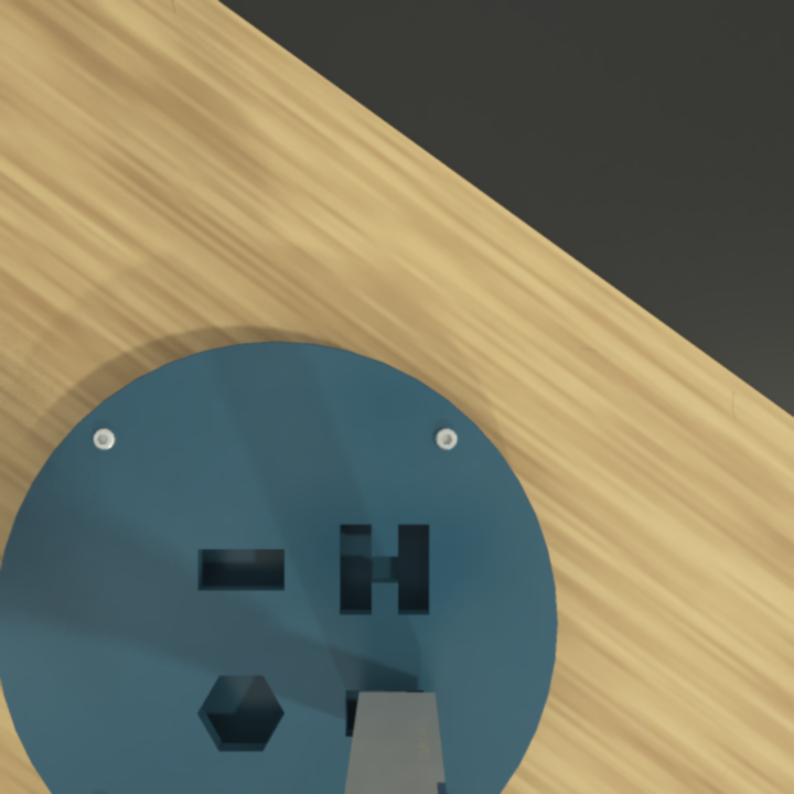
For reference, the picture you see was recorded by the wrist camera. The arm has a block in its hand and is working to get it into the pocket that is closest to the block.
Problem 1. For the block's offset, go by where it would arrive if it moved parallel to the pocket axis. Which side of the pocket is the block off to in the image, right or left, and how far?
Right, 3 mm

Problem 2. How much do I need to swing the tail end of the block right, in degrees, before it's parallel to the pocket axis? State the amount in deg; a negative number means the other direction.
1

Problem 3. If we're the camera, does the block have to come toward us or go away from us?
away from us

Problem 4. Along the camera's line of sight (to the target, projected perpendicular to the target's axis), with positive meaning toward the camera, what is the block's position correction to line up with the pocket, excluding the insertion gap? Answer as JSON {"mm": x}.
{"mm": -2}

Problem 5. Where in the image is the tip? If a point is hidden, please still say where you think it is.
[397, 711]

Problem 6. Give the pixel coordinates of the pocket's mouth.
[384, 713]

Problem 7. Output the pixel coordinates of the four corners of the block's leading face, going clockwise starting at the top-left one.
[363, 694], [430, 694], [430, 729], [363, 729]

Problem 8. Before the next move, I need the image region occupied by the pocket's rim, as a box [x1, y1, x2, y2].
[345, 690, 423, 736]

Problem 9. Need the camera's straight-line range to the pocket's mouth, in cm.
17.7 cm

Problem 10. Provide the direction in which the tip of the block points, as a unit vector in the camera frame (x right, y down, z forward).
[0.01, 0.01, 1.00]

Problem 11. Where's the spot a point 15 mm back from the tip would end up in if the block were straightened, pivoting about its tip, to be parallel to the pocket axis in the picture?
[397, 745]

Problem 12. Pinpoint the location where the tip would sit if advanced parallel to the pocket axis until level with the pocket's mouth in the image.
[397, 704]
